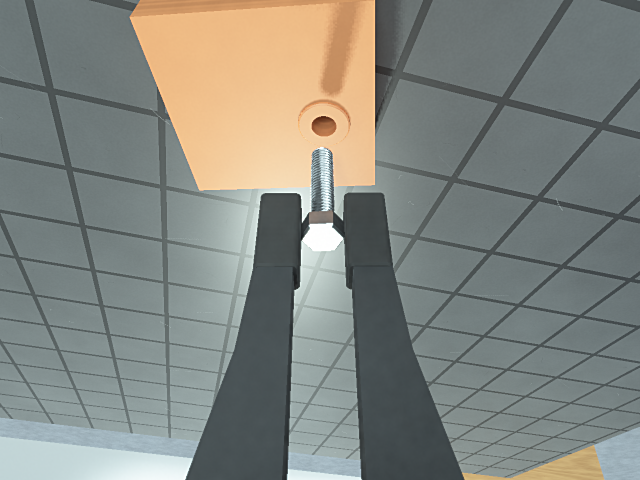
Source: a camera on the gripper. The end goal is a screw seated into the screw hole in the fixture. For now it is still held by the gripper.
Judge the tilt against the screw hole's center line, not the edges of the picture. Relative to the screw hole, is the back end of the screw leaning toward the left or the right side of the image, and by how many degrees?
Toward the right side, 3 degrees
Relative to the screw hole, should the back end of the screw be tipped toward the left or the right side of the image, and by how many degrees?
Toward the left side, 3 degrees
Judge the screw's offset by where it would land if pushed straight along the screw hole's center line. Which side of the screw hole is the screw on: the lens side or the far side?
the far side
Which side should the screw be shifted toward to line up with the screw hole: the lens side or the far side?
the lens side
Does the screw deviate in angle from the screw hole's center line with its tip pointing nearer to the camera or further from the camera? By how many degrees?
Further, 1°
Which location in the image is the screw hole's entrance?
(323, 126)
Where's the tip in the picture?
(322, 155)
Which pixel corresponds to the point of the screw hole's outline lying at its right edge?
(336, 127)
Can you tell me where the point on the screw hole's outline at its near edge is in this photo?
(324, 116)
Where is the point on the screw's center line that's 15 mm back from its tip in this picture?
(322, 194)
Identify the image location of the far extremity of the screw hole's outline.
(323, 136)
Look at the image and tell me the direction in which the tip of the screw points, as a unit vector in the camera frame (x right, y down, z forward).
[0.00, -0.77, 0.64]
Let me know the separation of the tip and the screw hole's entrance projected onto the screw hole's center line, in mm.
10 mm
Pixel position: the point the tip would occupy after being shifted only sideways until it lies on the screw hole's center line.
(322, 149)
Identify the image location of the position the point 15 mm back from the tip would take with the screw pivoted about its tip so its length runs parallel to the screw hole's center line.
(319, 195)
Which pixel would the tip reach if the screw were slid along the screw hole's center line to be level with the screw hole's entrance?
(323, 132)
